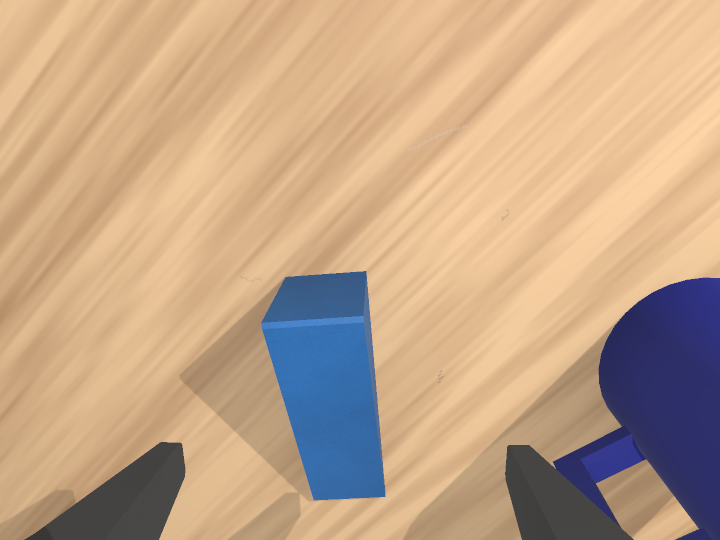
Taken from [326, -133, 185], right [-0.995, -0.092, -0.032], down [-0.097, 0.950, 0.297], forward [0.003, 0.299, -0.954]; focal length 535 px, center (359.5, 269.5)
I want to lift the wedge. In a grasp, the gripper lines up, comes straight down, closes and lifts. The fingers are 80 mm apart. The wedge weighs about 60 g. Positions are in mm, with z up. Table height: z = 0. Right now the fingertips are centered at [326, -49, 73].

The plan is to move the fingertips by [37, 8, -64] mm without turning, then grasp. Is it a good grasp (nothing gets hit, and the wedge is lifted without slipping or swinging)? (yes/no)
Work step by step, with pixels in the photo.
Open fingertips: [145, 356] and [361, 356]
Their height above the table: 9 mm
Way in: a finger hits the wedge at [359, 380].
Answer: no
